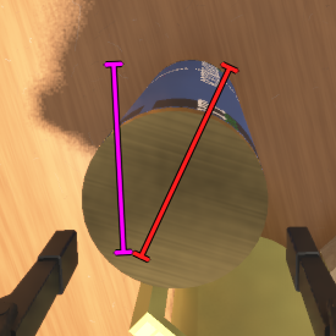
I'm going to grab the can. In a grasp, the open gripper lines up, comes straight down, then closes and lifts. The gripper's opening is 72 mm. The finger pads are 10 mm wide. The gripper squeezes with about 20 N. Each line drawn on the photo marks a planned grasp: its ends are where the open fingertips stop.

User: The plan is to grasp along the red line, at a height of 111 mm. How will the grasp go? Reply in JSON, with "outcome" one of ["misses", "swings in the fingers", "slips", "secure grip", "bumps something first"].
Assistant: {"outcome": "secure grip"}
